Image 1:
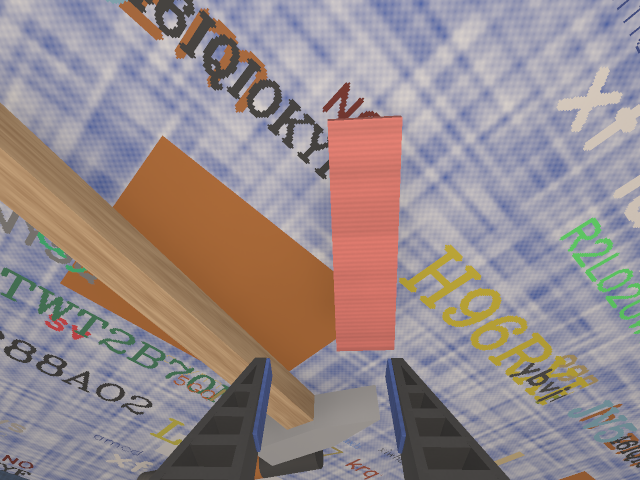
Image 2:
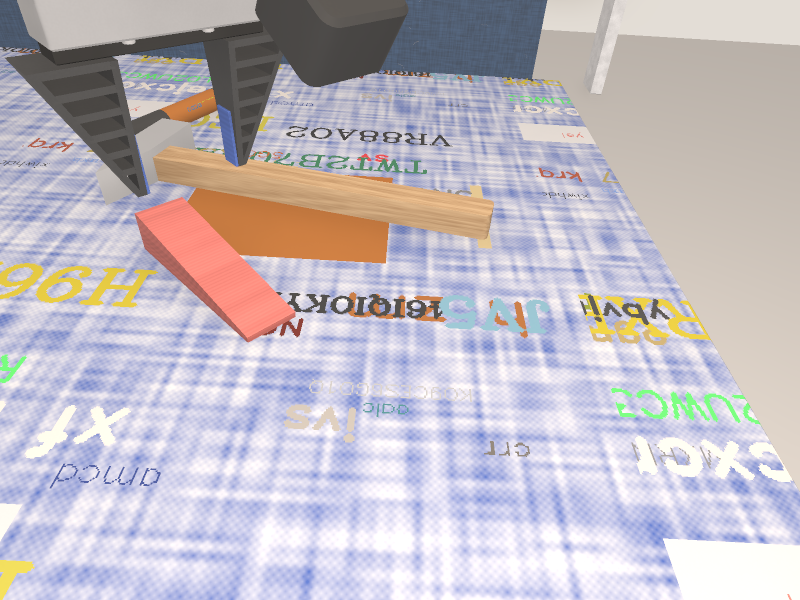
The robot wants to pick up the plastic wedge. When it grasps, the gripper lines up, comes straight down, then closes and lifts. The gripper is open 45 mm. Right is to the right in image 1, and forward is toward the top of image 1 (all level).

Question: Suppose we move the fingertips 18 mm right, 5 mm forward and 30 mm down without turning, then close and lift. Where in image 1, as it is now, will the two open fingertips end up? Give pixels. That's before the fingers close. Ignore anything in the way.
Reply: (317, 305) and (415, 305)

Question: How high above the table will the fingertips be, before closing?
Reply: 5 mm

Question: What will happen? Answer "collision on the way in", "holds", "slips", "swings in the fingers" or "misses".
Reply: holds
